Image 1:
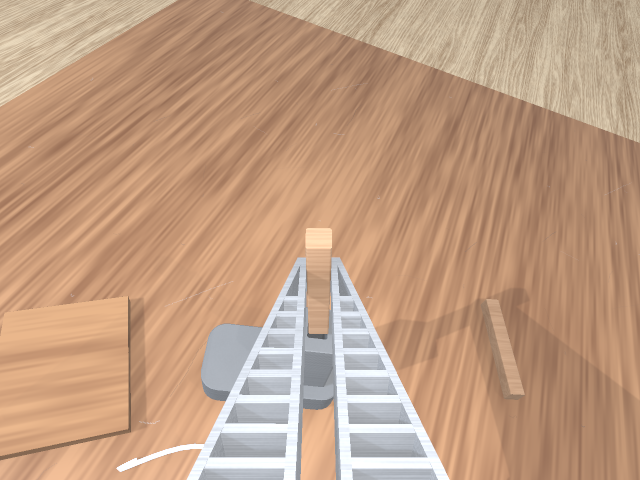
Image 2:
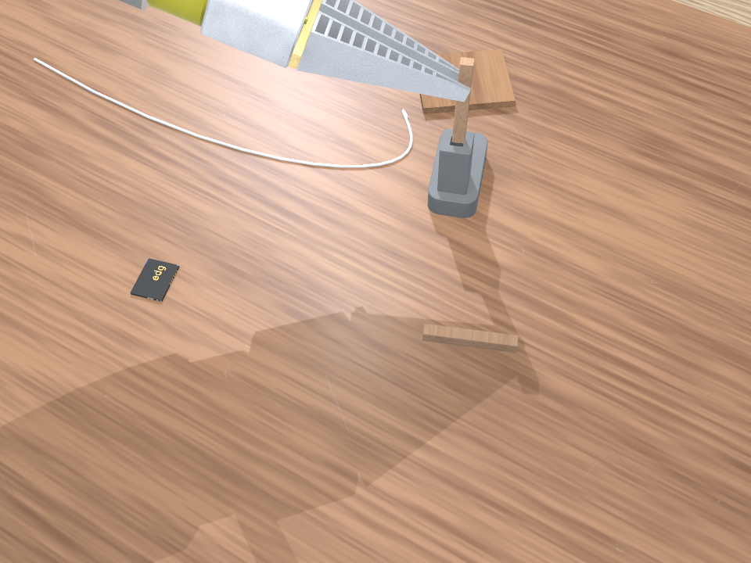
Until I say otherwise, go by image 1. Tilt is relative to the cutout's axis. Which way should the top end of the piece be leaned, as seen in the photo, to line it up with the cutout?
Right
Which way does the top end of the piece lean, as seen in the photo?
Left
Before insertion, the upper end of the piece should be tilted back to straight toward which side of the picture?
Right
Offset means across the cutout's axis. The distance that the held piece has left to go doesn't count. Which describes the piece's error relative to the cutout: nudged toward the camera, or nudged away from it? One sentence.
It's nudged away from the camera.
